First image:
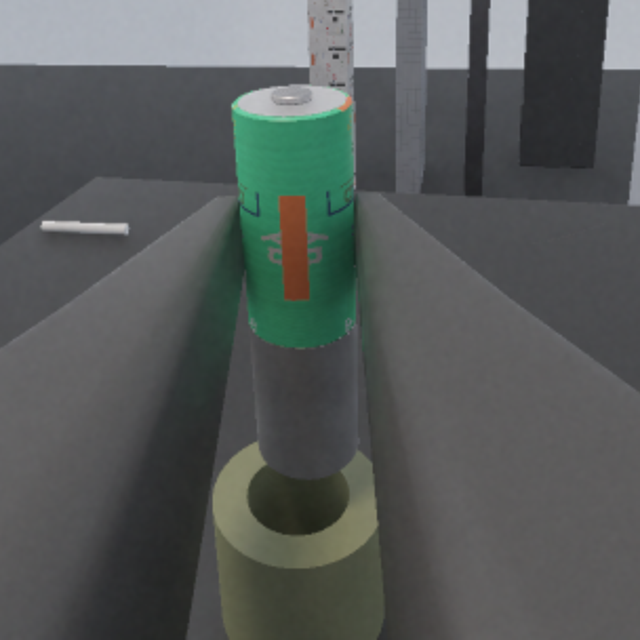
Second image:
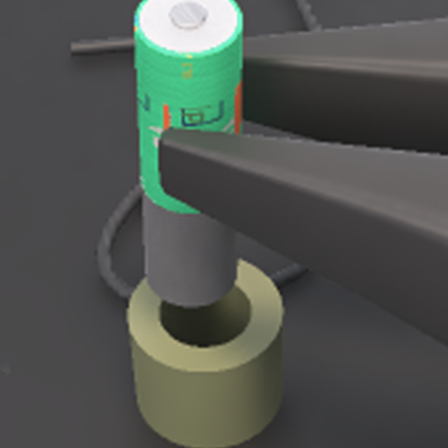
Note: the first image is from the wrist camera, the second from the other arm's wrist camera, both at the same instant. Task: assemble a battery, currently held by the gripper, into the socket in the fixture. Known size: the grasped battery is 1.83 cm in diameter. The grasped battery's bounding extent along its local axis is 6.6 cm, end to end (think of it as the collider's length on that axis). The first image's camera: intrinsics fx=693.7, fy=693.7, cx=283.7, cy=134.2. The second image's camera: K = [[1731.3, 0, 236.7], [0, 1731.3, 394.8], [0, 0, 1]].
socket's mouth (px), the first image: [298, 492]
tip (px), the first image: [308, 441]
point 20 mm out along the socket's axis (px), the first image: [293, 399]
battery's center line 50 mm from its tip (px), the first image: [296, 190]
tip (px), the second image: [191, 272]
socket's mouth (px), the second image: [205, 311]
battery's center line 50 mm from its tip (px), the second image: [189, 85]
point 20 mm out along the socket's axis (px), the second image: [201, 243]
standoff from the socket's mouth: 8.6 mm
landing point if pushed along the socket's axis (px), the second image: [193, 301]
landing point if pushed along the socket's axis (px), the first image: [309, 479]
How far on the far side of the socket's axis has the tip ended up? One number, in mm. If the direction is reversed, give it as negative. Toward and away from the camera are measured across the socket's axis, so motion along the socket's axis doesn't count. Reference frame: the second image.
+2.9
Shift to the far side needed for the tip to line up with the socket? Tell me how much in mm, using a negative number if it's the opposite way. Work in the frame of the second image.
-2.9
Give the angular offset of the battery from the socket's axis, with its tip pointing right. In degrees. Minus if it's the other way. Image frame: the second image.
-2
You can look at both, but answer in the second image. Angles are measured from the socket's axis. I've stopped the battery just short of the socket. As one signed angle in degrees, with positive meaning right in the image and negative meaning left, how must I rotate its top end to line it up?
-2°
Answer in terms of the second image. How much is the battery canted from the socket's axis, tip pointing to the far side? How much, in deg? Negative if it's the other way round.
+1
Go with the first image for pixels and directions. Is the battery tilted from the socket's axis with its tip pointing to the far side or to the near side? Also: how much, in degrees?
far side, 2°
